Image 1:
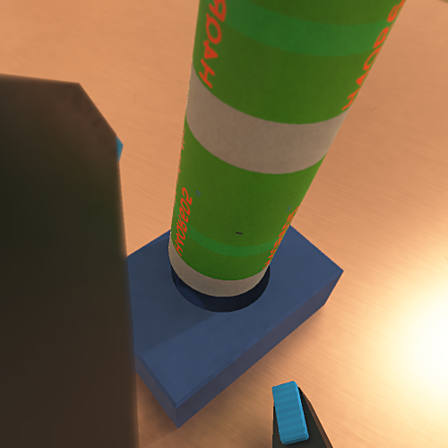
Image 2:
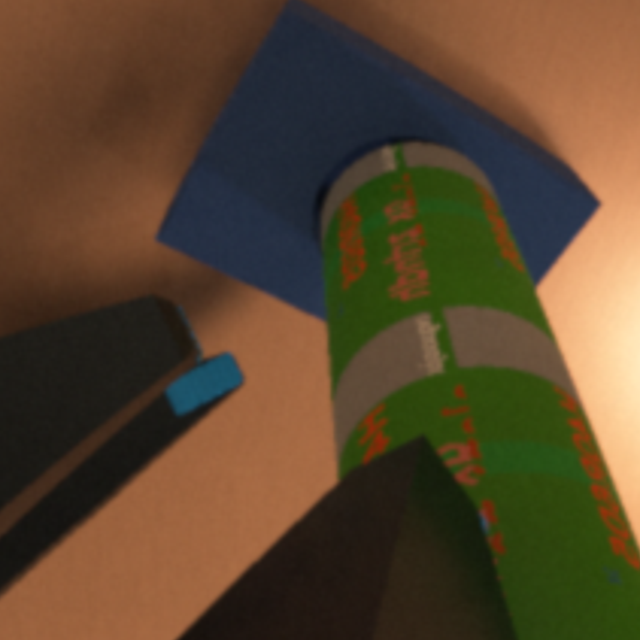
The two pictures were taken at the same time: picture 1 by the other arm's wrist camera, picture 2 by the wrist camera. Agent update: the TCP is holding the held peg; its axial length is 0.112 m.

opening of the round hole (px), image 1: [220, 267]
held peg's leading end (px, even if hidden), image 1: [217, 255]
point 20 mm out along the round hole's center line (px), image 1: [224, 228]
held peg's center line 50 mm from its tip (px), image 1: [256, 127]
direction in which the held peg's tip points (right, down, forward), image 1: [-0.12, 0.56, 0.82]
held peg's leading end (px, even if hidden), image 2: [409, 219]
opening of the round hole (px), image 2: [399, 219]
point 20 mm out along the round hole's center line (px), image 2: [409, 263]
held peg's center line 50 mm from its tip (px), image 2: [451, 397]
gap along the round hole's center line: 4 mm
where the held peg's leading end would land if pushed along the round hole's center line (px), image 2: [407, 210]
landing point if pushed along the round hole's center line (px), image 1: [216, 262]
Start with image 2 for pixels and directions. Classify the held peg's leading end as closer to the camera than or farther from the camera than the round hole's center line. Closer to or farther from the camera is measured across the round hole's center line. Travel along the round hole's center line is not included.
closer
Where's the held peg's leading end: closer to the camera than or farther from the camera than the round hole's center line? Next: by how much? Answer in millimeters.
closer, 1 mm
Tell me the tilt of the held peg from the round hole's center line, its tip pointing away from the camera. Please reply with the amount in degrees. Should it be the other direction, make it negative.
-6.4
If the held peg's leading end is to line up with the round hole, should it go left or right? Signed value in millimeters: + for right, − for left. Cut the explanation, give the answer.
-2
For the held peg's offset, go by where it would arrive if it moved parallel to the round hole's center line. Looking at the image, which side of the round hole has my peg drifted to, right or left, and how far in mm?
Right, 2 mm
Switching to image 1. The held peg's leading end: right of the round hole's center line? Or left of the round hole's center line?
left
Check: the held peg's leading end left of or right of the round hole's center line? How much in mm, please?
left, 1 mm
